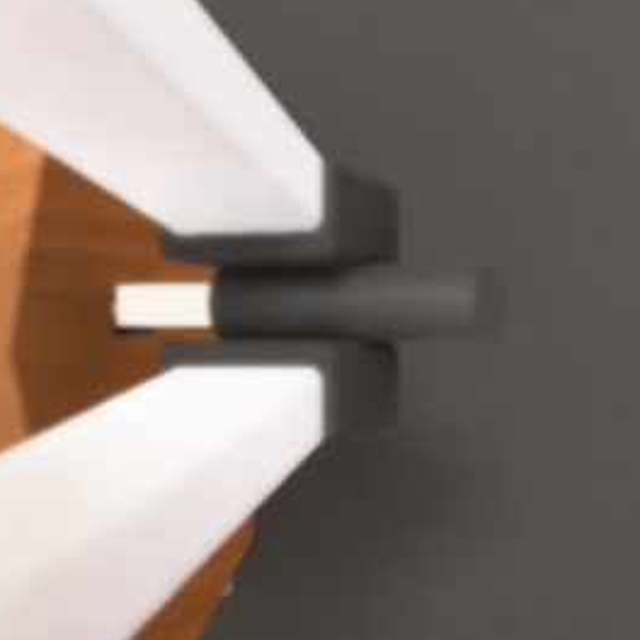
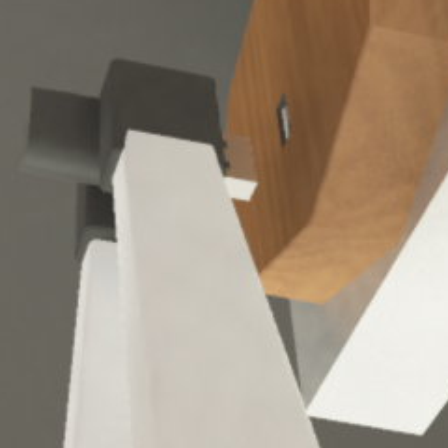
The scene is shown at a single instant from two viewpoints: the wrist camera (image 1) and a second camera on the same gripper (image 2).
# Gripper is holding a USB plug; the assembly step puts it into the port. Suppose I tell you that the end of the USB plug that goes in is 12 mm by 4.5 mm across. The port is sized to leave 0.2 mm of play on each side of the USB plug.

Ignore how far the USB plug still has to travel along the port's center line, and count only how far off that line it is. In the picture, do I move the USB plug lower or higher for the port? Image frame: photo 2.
Move it higher in the picture.
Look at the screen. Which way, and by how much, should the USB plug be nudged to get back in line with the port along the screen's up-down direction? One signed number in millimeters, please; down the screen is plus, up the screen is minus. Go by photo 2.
-10 mm
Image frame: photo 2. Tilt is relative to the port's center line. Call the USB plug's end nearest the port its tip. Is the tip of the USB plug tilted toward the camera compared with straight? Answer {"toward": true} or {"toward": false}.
{"toward": false}
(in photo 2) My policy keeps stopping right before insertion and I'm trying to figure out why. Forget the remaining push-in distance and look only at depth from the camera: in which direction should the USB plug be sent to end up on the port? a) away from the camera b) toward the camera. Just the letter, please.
a
